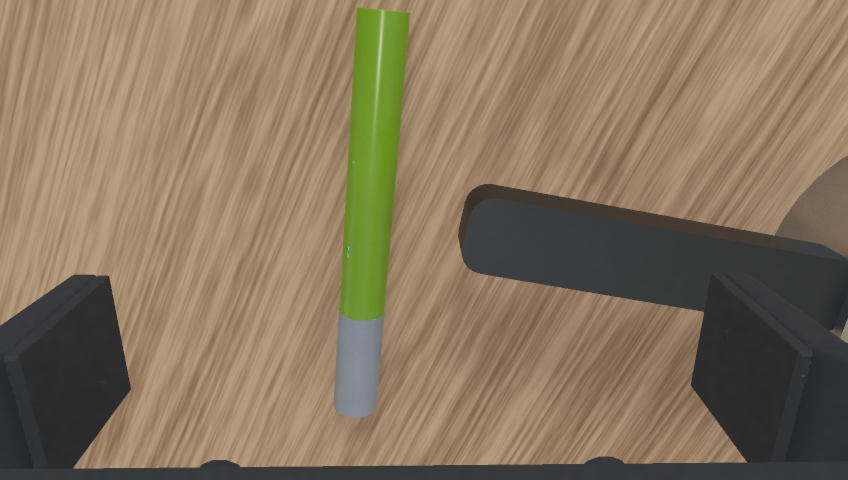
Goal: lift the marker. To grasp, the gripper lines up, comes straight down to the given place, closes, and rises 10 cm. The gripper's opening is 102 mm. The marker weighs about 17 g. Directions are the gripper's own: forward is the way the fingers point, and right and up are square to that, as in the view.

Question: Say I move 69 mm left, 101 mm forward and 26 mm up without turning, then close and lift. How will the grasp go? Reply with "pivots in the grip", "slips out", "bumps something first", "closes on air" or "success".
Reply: bumps something first

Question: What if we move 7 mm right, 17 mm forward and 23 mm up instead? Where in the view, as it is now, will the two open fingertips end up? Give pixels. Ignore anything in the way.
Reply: (177, 180) and (716, 180)

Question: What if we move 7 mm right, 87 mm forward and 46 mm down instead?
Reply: (282, 326) and (586, 325)
